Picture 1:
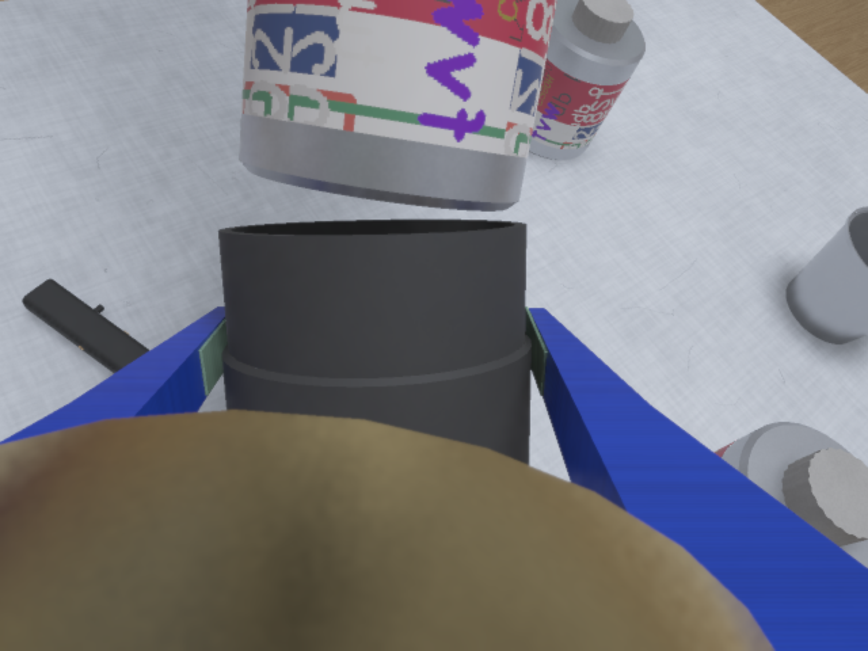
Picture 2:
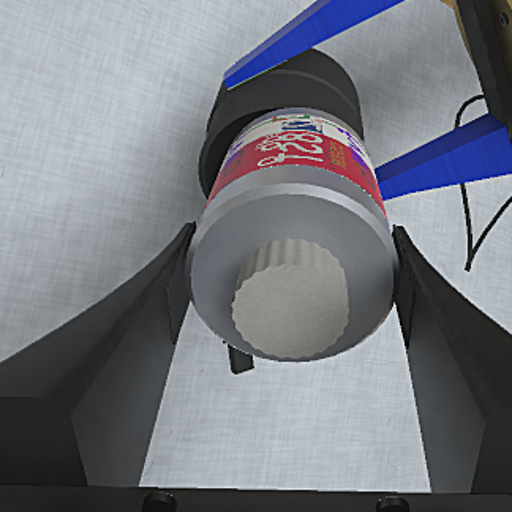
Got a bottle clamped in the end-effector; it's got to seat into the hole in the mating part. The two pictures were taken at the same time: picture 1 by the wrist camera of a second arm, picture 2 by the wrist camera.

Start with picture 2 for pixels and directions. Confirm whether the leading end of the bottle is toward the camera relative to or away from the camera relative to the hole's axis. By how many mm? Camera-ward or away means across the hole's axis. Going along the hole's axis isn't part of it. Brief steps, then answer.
Picture 2: leading end at (298, 178), hole at (281, 178)
Picture 1: leading end at (381, 187), hole at (375, 225)
Let g be the gap along the axis, d the offset away from picture 2's camera, and s the offset to the right in picture 2
s ≈ 6.7 mm
In picture 2 it looks -0.6 mm out along the axis: 0.57 g + 0.82 d - 0.02 s = -0.6
In picture 1 it looks 8.1 mm out along the axis: 1.0 g + 0.03 d - 0.04 s = 8.1
Solving: g = 8.6 mm, d = -6.5 mm
Answer: 6.5 mm toward

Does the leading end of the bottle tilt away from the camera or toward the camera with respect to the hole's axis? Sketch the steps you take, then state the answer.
If it were straight, the bottle would be seen about 34° from end-on
It's seen about 24° from end-on
Its rear end leans 34 - 24 = 10° toward the camera, so its leading end points away from the camera
Answer: away
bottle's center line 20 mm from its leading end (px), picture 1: (393, 89)
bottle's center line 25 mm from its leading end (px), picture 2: (296, 207)
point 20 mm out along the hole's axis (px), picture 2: (278, 207)
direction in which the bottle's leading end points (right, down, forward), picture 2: [0.01, -0.43, 0.90]
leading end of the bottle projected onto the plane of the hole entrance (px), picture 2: (298, 166)
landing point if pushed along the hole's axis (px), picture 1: (383, 227)

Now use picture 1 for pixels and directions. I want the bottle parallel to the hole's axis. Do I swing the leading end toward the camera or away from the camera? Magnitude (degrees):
6° toward

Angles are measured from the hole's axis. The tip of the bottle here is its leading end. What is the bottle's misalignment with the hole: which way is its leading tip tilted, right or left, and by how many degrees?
Left, 9 degrees

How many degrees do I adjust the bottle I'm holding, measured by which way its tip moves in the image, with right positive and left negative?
9°
